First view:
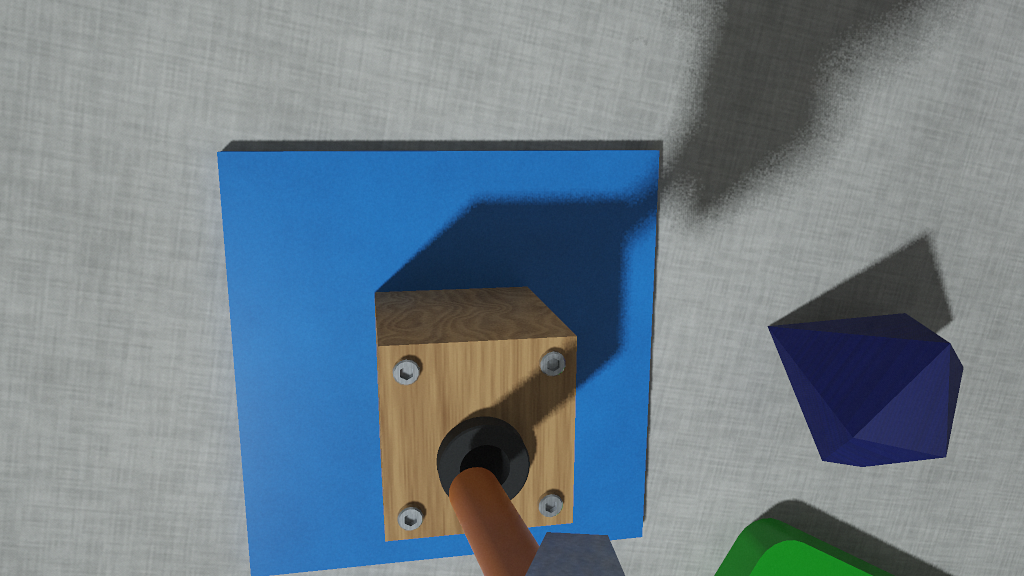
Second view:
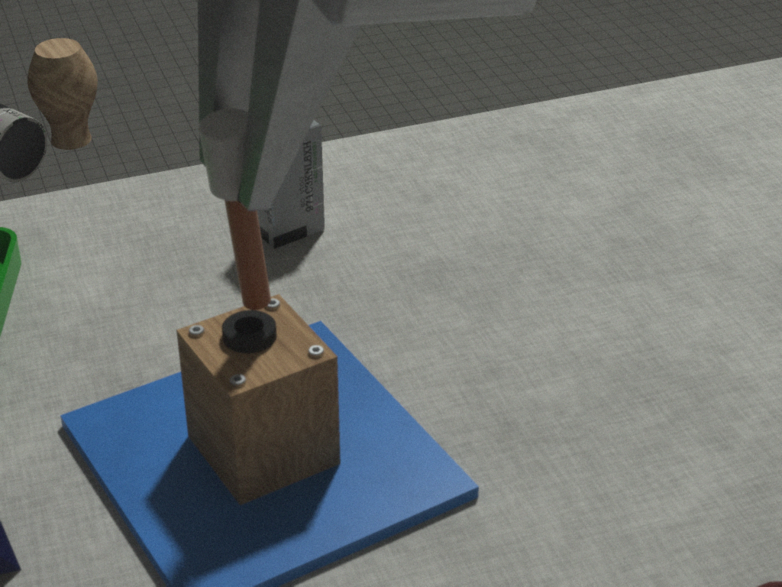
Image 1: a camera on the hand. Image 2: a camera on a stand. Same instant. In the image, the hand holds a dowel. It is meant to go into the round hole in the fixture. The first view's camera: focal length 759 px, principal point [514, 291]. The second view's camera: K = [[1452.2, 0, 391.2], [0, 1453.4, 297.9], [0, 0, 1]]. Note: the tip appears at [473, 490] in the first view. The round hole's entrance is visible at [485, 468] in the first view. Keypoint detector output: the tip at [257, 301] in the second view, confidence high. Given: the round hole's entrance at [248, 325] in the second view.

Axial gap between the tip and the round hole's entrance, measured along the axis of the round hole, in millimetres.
9 mm

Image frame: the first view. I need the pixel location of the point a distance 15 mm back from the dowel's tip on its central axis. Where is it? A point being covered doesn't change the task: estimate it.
[493, 526]

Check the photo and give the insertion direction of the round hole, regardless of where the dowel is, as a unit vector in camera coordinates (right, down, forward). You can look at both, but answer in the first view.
[-0.19, -0.21, 0.96]

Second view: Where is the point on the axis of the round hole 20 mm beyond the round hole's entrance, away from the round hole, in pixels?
[245, 279]

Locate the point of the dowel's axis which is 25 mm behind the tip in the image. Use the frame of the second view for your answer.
[247, 246]

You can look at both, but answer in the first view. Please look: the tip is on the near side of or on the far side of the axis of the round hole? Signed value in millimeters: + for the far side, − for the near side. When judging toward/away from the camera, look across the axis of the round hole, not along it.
-1

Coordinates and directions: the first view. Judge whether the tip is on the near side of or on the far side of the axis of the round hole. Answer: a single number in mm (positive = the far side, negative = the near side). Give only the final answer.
-1

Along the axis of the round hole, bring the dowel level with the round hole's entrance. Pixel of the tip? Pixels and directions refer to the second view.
[258, 322]

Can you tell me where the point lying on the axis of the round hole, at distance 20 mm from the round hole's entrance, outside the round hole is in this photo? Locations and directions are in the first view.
[501, 516]

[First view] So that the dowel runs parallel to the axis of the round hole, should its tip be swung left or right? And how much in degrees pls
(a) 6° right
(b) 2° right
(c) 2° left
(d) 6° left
a

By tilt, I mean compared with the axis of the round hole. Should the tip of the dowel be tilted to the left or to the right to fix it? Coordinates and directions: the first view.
The tip should be tilted to the right.

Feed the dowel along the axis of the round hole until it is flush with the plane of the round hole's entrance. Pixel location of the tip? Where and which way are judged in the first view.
[467, 469]

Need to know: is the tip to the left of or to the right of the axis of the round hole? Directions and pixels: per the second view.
Right
